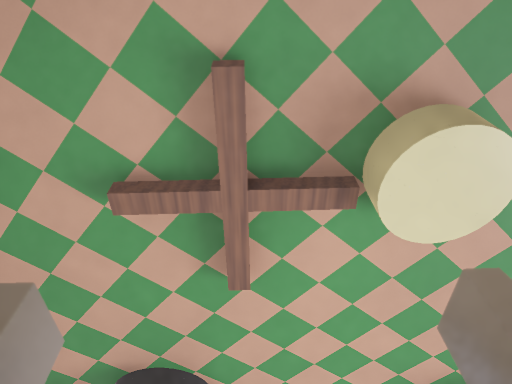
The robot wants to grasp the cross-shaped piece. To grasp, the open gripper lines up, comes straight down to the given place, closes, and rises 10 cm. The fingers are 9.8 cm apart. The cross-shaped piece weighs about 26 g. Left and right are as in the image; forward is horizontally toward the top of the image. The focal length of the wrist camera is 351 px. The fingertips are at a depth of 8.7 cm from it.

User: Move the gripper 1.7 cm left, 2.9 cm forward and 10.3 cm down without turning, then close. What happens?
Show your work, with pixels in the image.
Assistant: Open fingertips: (95, 77) and (317, 72)
Their height above the table: 0.7 cm
Way in: clear.
The fingers overlap it by 0.5 cm from their tips.
Width at the pads: 1.5 cm
Once gripped, the pads press on it head-on.
Weight: about 26 g
Center of mass: (234, 195), 6.3 cm horizontally from the middle of where it's gripped
The pads can hold that.
Answer: It's held firmly, and lifts cleanly.

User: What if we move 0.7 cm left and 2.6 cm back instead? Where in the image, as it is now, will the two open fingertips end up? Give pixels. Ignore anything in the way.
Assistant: (55, 372) and (397, 360)

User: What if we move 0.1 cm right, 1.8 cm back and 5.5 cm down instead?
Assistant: (129, 225) and (371, 219)
